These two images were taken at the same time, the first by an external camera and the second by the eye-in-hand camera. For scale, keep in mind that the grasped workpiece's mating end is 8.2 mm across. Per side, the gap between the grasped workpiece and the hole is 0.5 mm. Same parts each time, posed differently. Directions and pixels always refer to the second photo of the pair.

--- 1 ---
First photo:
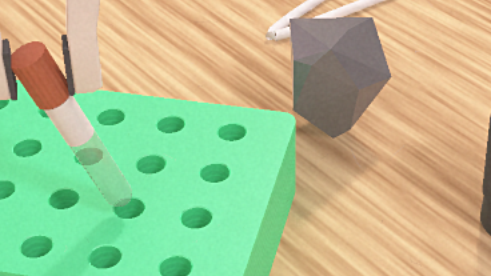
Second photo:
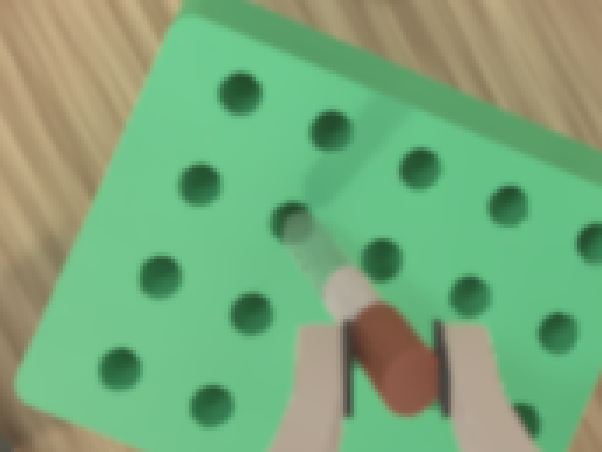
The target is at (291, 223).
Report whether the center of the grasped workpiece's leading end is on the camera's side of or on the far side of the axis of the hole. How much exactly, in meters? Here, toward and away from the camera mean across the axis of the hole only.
camera's side, 0.0013 m
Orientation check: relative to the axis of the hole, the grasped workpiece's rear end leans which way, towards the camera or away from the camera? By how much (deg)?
towards, 2°

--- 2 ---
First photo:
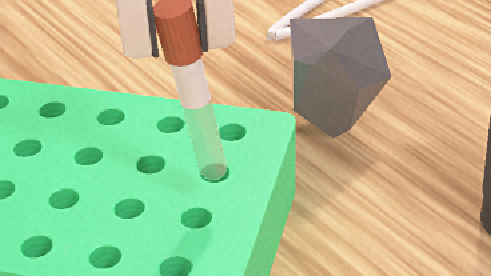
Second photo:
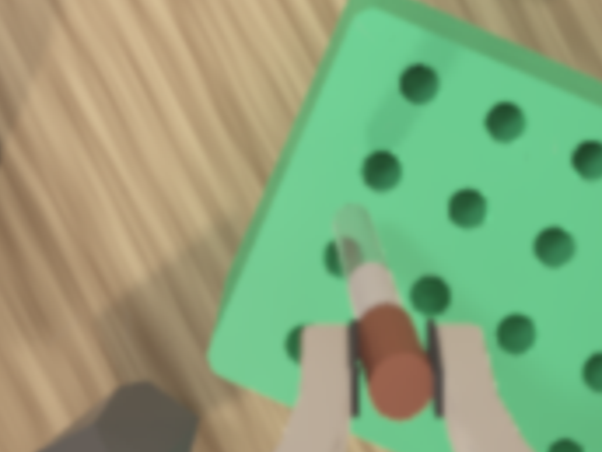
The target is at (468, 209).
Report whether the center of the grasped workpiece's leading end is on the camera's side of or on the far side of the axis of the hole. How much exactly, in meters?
camera's side, 0.0074 m
